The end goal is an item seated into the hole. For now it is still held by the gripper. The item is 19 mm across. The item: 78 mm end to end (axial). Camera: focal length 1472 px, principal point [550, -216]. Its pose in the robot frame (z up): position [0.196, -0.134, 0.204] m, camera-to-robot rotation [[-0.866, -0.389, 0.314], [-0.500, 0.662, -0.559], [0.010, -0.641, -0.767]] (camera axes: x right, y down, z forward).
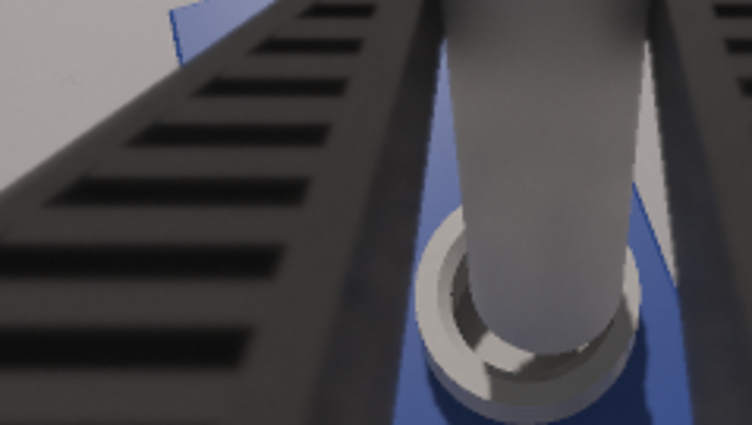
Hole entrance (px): [527, 289]
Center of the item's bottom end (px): [546, 276]
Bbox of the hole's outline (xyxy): [450, 216, 604, 368]
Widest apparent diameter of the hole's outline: 155 px
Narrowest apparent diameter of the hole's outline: 152 px
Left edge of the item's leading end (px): [469, 276]
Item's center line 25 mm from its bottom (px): [546, 185]
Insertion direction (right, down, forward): [-0.01, 0.64, 0.77]
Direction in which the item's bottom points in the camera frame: [0.00, 0.66, 0.75]
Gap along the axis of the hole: 4.5 mm
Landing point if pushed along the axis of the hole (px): [546, 290]
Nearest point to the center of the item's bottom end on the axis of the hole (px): [527, 276]
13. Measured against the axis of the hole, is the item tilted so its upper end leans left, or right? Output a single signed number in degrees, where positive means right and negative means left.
-1
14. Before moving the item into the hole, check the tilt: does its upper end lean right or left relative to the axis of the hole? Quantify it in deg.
1 degree left
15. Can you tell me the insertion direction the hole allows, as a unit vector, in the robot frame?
[0.00, 0.00, -1.00]
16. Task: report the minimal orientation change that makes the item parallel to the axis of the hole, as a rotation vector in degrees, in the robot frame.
[-1, -1, 0]
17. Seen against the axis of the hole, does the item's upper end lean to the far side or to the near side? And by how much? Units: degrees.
1 degree to the far side
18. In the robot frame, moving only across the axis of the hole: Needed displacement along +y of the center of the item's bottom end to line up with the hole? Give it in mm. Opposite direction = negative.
1.1
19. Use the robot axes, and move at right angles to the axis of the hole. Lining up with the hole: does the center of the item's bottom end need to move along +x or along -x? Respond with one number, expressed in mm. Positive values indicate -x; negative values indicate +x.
-2.1
